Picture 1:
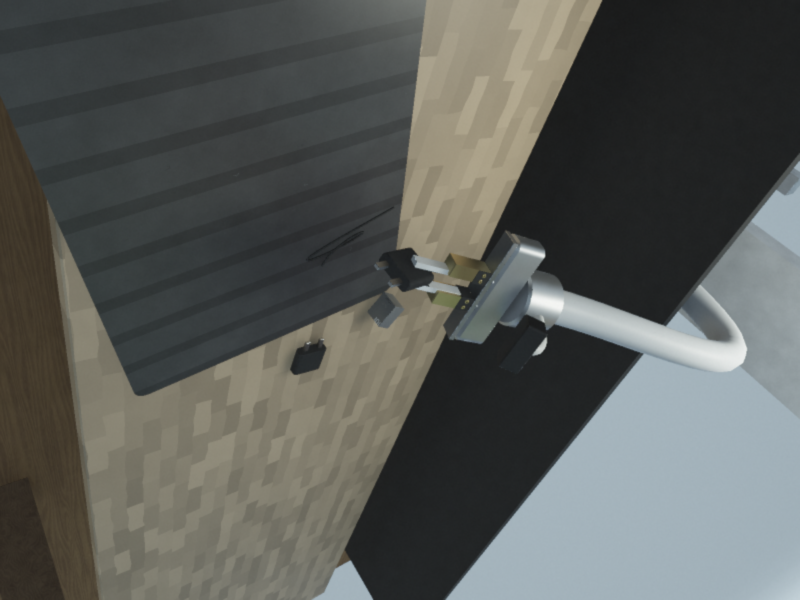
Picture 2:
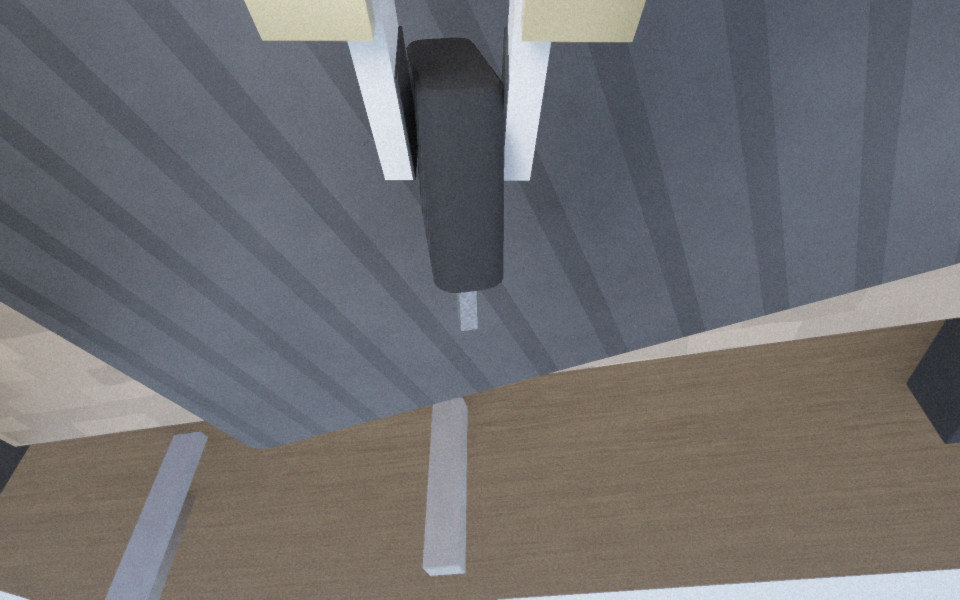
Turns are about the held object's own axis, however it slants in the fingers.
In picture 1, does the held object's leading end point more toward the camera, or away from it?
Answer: Toward
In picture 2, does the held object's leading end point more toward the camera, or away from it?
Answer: Away
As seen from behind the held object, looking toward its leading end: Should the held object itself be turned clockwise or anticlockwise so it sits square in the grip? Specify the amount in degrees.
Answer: Clockwise, 9°
